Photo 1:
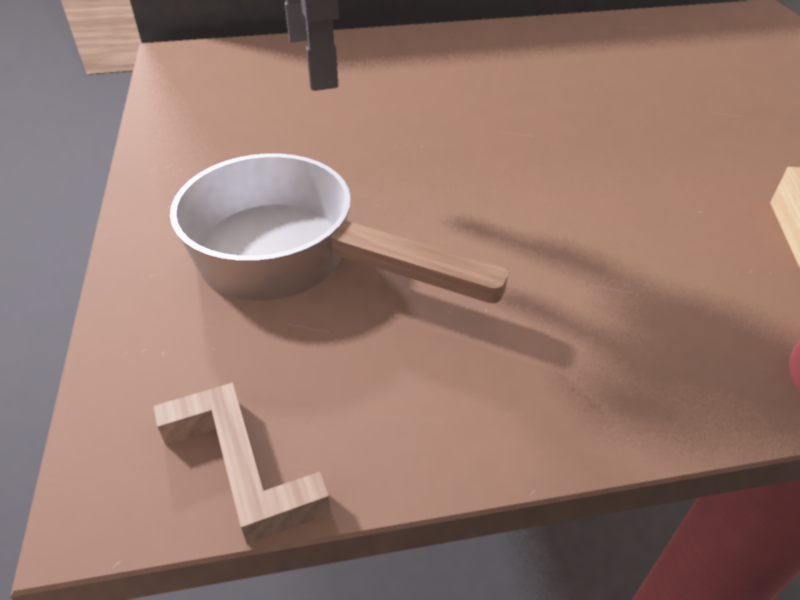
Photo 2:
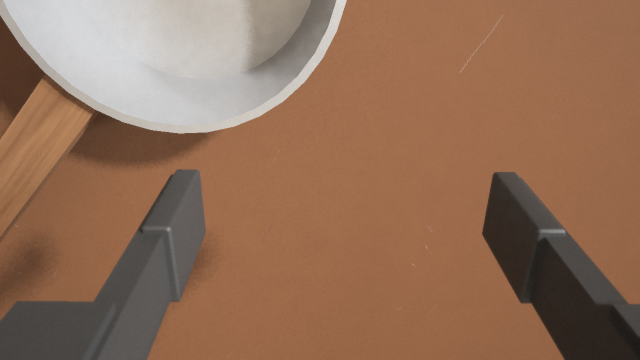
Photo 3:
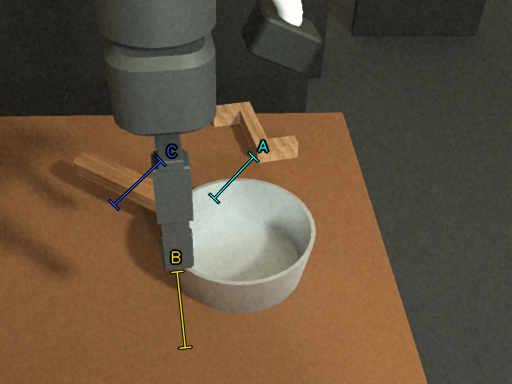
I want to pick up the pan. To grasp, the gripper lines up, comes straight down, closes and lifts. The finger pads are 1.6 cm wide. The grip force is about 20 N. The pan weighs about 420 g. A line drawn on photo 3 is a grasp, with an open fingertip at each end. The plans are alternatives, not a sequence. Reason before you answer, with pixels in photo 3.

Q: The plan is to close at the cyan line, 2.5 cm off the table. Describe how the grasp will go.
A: Open fingertips: [214, 198] and [253, 157]
Way in: a finger hits the pan at [213, 182].
Answer: A finger hits the pan on the way in.

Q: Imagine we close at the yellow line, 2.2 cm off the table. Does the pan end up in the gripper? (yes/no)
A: Open fingertips: [177, 271] and [185, 347]
Way in: a finger hits the pan at [169, 251].
Answer: no
